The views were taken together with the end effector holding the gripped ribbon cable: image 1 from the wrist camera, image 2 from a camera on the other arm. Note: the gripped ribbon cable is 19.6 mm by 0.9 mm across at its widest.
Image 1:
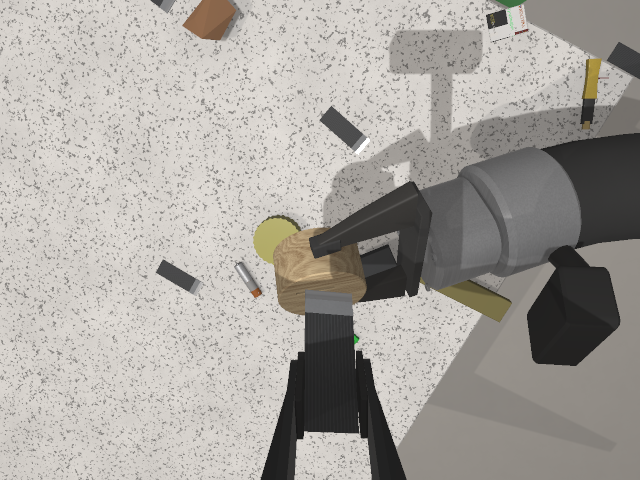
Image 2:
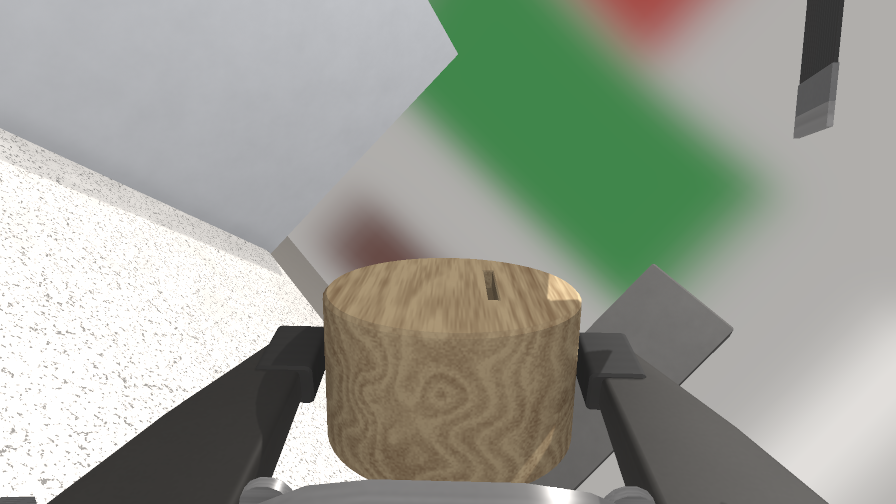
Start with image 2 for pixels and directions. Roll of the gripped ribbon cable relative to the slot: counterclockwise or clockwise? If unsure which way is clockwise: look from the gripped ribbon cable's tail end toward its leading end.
clockwise
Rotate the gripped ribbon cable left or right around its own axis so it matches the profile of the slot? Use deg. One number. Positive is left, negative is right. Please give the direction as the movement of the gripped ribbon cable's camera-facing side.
-17
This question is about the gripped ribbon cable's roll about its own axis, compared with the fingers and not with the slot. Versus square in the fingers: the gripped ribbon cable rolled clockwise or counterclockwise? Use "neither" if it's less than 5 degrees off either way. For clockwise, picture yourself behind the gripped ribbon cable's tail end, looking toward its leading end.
clockwise
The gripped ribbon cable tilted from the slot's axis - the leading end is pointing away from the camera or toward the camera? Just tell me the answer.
toward
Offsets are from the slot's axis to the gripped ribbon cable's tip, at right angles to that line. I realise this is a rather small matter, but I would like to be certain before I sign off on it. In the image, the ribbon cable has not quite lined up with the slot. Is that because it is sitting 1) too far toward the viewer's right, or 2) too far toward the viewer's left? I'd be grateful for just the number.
1
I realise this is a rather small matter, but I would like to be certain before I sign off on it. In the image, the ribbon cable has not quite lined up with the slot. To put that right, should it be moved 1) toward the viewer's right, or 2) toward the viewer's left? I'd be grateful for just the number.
2
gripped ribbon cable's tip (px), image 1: x=328, y=292
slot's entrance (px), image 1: x=315, y=290
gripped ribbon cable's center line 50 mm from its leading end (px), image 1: x=331, y=417
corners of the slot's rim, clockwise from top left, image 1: x=296, y=293, x=334, y=286, x=334, y=288, x=297, y=294
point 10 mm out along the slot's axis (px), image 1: x=318, y=307
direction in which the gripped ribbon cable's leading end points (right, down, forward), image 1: [-0.01, -0.83, 0.56]
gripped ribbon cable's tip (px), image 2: x=811, y=133
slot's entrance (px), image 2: x=490, y=283
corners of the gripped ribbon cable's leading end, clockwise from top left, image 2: x=793, y=138, x=826, y=126, x=833, y=126, x=798, y=138
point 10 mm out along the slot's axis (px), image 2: x=492, y=235
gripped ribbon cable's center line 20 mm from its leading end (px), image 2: x=822, y=15
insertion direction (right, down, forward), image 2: [-0.02, 0.97, 0.24]
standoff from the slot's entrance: 31 mm
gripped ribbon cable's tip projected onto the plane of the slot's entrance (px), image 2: x=783, y=298
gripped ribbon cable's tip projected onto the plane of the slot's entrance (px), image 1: x=317, y=231
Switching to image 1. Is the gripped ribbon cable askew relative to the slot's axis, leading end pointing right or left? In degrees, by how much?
right, 8 degrees
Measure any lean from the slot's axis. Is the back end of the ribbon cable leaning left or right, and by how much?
Left, 8°
